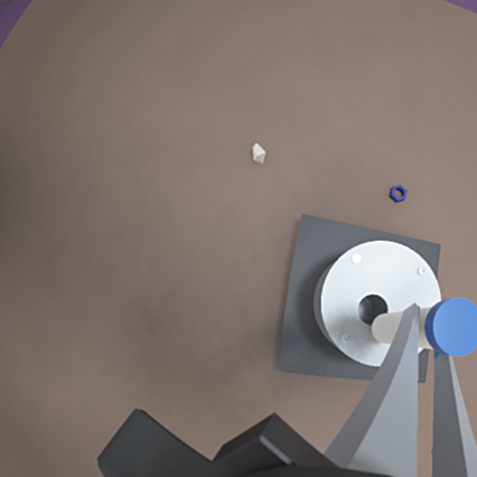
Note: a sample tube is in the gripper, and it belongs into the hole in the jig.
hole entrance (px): (373, 309)
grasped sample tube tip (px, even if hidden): (385, 328)
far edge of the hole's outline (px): (388, 312)
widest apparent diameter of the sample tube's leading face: 27 px
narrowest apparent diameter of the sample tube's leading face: 25 px
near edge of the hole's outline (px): (358, 307)
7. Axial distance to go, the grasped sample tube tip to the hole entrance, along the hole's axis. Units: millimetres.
Can't tell exactly at this size: about 2 to 26 mm. A closer look would settle it.
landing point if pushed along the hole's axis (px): (381, 327)
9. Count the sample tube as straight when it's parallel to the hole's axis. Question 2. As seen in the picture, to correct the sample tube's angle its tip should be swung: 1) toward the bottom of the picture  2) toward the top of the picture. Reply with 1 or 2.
2
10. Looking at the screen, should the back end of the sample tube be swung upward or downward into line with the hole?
downward
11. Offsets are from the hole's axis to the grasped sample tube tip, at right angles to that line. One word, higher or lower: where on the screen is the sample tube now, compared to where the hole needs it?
lower
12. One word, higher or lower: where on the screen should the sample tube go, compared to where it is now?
higher
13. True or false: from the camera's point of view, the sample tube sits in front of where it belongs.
False
